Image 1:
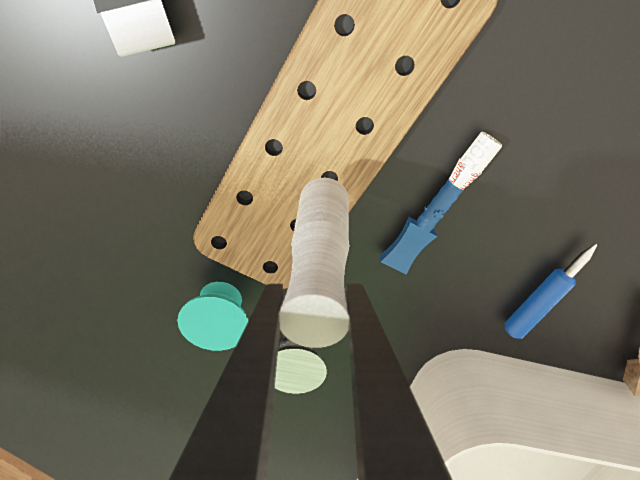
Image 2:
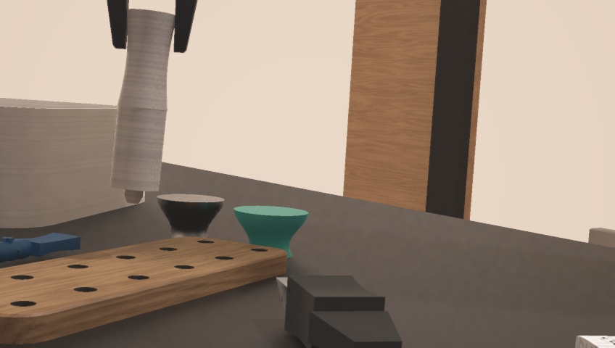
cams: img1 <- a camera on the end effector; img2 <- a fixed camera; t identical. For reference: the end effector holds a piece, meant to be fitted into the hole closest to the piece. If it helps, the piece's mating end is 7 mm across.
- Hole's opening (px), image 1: (329, 178)
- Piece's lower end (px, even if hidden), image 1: (324, 192)
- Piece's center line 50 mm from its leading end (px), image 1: (318, 267)
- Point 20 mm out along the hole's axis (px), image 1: (330, 198)
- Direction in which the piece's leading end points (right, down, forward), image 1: [0.05, -0.55, 0.83]
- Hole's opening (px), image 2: (126, 257)
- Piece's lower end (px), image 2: (132, 202)
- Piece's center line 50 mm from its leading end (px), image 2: (145, 75)
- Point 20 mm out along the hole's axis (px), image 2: (128, 207)
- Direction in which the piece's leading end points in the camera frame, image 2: [-0.11, 0.99, 0.05]
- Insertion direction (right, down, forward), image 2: [-0.06, 0.99, 0.09]
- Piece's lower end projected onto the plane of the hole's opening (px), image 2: (130, 259)
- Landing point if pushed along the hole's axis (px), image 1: (324, 170)
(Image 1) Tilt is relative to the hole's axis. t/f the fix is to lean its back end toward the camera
true
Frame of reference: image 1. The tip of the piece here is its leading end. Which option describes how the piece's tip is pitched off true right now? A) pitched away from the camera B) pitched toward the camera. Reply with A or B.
B
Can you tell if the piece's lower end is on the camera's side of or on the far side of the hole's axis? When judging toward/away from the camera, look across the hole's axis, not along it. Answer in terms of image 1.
Camera's side
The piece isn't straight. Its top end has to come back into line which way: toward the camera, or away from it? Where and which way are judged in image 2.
toward
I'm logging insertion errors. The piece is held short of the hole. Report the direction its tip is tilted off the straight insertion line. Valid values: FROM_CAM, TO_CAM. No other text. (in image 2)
TO_CAM
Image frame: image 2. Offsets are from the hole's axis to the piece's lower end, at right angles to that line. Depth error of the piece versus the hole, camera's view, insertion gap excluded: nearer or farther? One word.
nearer
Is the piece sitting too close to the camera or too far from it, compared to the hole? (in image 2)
Too close
